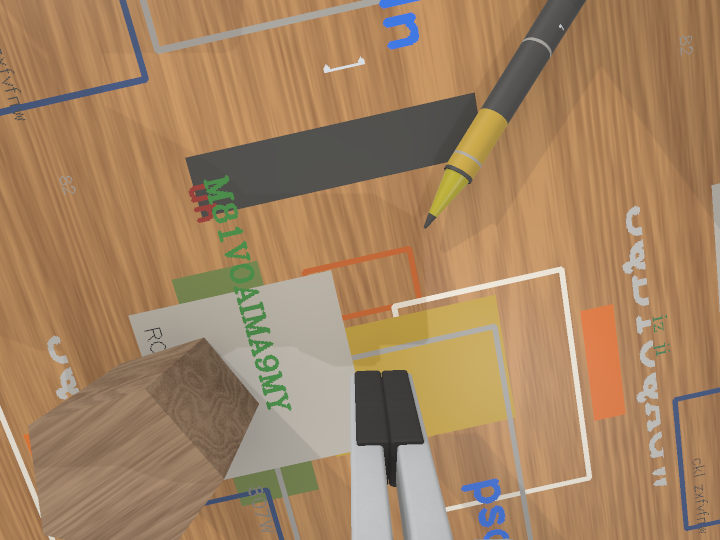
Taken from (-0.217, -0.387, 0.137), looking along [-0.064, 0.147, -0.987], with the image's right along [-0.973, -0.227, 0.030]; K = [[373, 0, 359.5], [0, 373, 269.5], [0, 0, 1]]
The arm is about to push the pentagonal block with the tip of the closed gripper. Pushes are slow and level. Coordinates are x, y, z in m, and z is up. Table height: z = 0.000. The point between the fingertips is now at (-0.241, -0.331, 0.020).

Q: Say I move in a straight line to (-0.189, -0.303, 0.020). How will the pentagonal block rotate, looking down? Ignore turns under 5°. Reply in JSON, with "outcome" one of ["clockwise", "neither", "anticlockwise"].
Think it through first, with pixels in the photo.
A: The push goes from (380, 390) to (213, 435).
In the photo, it goes mostly left.
The center of mass is at (158, 436).
The push's line passes below the center of mass.
Pushing left, below the center of mass, turns it clockwise.
Answer: {"outcome": "clockwise"}
